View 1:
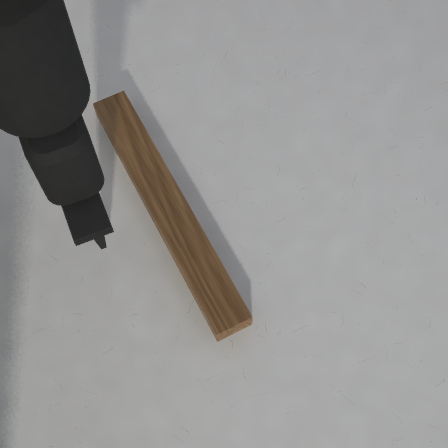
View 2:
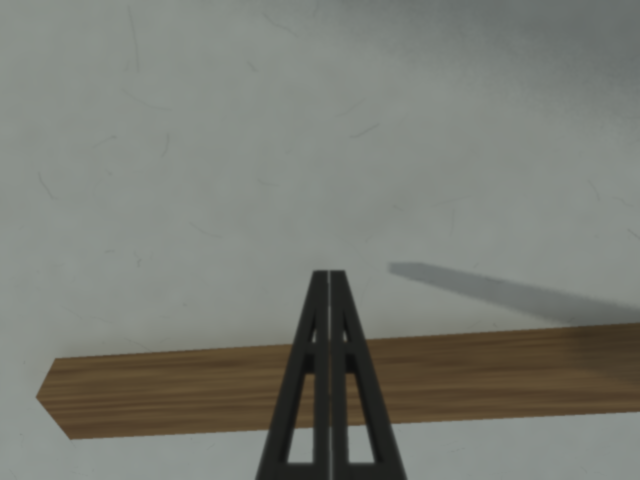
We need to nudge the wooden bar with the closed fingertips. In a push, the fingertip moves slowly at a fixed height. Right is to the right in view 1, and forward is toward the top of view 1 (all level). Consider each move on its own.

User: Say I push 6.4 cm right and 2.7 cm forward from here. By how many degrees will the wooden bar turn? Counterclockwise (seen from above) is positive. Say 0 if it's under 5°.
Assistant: 17

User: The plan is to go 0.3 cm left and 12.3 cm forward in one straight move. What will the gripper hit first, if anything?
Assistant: The wooden bar

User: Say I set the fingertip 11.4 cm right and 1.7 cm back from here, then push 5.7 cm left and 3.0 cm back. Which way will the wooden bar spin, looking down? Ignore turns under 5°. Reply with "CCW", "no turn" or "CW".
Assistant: CW

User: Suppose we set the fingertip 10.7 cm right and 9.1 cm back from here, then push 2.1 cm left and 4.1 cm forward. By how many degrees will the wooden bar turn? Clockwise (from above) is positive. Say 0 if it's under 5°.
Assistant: 0

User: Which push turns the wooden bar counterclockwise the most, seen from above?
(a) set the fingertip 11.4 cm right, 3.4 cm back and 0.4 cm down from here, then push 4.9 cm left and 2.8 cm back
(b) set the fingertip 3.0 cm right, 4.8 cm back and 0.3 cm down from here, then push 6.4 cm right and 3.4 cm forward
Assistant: (b)
